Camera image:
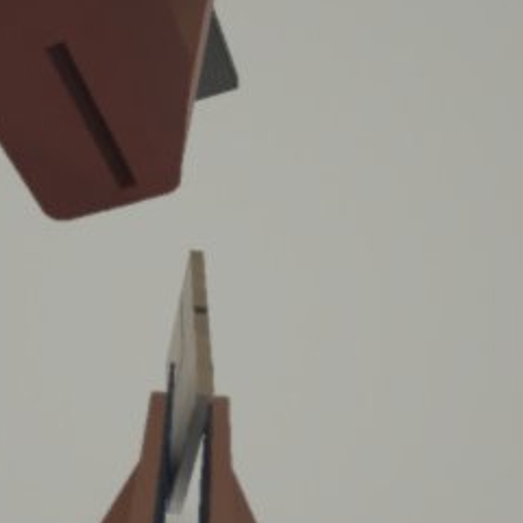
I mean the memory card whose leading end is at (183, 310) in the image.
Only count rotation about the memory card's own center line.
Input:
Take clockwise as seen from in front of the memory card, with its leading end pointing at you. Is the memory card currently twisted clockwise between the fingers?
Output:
No

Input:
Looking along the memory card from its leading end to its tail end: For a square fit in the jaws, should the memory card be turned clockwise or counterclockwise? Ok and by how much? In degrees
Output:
Clockwise, 7.5°
